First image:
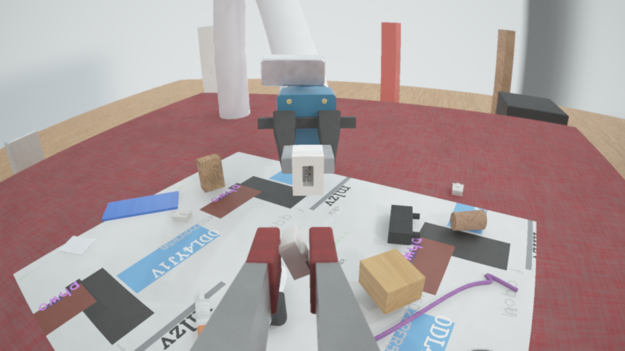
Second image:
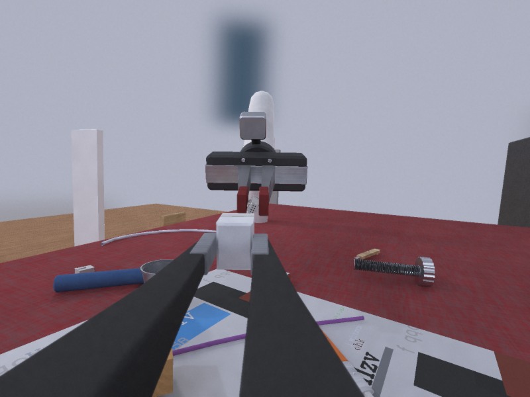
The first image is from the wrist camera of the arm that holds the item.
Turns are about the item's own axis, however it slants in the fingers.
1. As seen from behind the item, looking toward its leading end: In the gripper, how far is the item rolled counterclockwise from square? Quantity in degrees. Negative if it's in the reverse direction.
24
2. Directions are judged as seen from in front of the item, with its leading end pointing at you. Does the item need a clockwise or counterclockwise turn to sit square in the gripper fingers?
Counterclockwise
